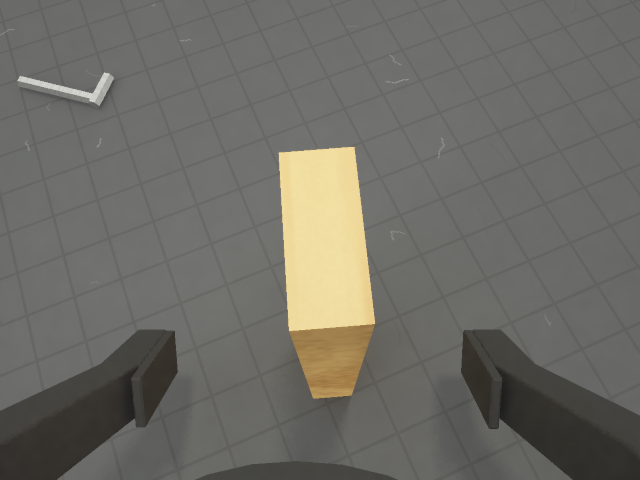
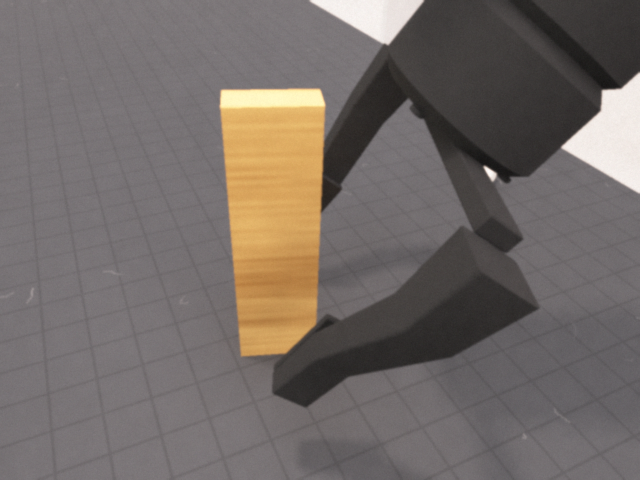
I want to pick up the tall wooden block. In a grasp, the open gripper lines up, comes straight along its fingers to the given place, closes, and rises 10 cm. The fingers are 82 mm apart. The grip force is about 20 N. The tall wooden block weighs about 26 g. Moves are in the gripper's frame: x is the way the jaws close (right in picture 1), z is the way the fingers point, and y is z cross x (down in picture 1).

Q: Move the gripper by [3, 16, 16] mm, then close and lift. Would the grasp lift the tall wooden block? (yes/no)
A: yes
